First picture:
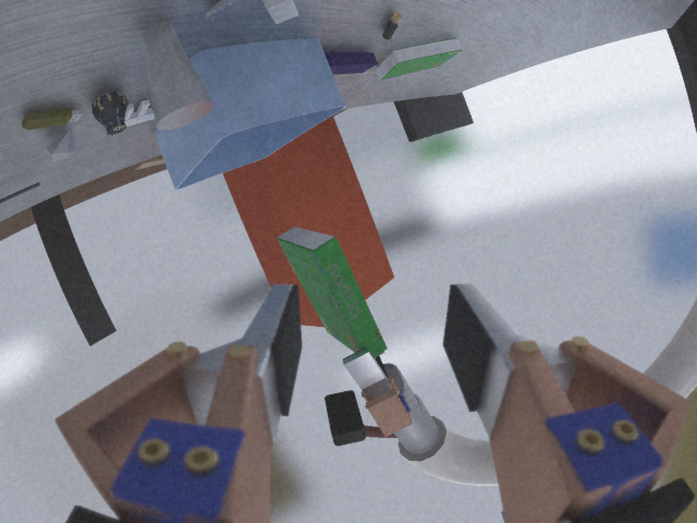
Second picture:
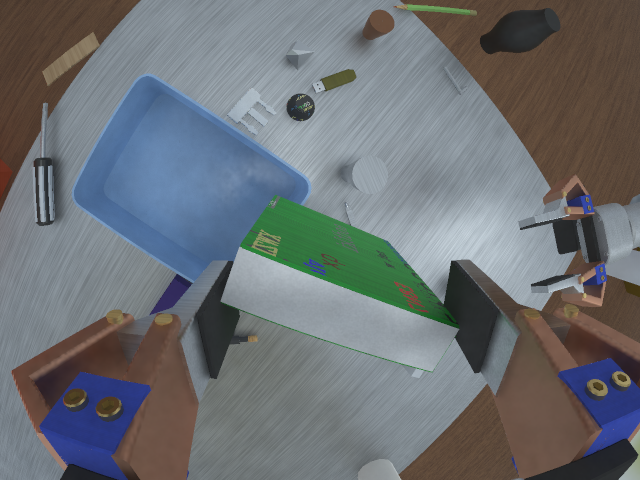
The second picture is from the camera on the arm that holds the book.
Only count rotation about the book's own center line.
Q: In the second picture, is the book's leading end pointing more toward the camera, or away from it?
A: Away
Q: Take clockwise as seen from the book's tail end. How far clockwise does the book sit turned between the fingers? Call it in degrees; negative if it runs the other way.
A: +23
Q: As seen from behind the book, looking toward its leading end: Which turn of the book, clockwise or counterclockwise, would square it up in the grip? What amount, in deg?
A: Counterclockwise, 23 deg
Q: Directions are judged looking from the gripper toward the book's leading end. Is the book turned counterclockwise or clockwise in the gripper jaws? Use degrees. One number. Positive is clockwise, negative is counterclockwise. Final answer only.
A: +23
